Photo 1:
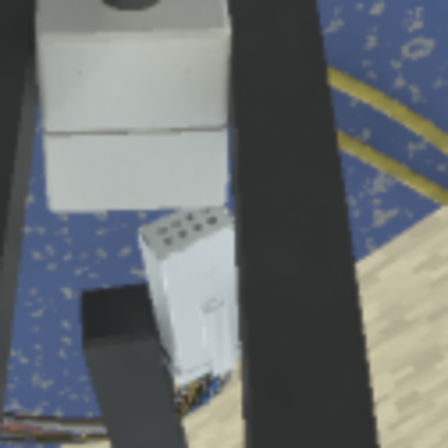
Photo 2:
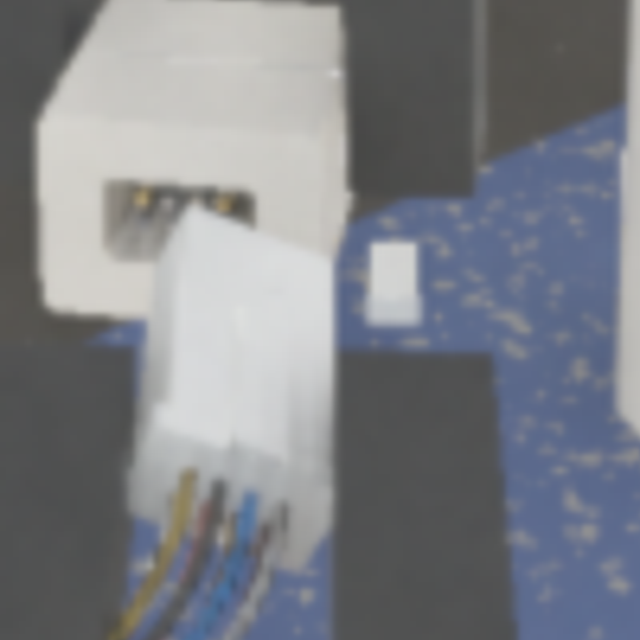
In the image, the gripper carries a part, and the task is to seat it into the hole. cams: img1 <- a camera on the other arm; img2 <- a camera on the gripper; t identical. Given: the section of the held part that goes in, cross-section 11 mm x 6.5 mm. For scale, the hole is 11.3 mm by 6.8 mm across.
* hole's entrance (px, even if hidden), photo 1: x=135, y=165
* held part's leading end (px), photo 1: x=186, y=225
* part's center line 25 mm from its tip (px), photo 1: x=208, y=349
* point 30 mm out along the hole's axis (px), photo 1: x=140, y=336
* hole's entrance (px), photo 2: x=179, y=225
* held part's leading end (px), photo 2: x=243, y=267
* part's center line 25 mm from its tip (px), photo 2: x=229, y=499
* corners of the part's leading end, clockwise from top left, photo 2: x=188, y=202, x=336, y=260, x=296, y=330, x=151, y=274
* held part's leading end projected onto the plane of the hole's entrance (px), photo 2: x=262, y=210
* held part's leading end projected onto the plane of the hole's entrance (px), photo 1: x=187, y=173
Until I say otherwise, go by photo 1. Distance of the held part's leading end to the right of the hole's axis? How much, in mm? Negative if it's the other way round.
6.2
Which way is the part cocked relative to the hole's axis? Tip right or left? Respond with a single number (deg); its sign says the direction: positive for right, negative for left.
-7.2
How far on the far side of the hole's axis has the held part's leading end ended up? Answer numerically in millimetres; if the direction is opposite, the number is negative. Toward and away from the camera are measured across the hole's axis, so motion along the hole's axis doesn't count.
-1.6
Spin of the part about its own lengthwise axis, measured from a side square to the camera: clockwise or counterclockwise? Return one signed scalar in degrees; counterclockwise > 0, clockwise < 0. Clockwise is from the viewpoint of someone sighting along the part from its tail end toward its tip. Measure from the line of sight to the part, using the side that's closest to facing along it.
-20.6
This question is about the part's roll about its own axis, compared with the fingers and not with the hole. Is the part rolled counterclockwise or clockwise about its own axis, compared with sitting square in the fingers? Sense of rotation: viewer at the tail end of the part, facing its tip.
clockwise
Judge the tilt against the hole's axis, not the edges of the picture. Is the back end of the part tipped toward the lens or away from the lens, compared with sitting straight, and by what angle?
Away from the lens, 4.6°
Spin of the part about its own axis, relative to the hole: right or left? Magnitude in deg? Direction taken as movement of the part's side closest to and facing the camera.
right, 24.0°
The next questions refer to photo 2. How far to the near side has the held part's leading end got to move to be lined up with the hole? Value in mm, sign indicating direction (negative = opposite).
-3.6
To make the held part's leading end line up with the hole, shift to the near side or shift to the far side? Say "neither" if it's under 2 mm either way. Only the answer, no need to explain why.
far side
